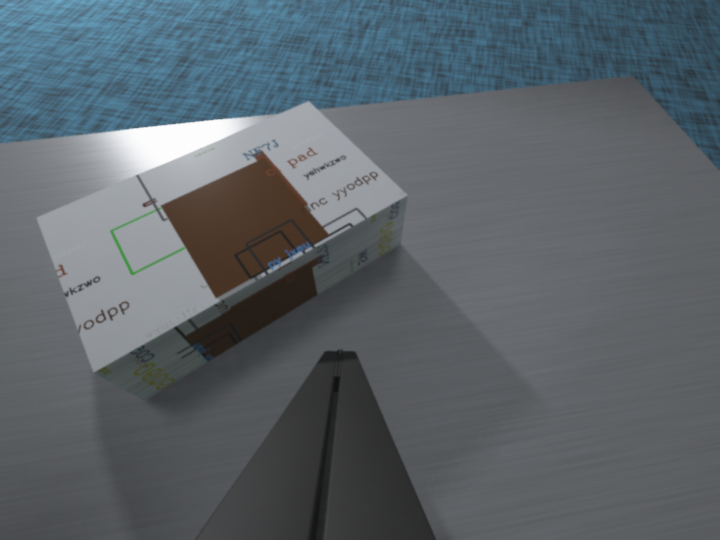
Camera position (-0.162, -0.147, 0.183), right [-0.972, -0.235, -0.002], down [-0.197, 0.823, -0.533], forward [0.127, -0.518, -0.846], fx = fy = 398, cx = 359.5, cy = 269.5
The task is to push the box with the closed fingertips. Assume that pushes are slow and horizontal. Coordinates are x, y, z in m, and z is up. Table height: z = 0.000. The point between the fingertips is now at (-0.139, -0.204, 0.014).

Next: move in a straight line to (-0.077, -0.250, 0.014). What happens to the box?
It slides along with almost no turn.

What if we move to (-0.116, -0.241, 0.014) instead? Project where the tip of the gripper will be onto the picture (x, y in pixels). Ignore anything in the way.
(315, 276)

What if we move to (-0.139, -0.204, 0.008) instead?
(341, 361)
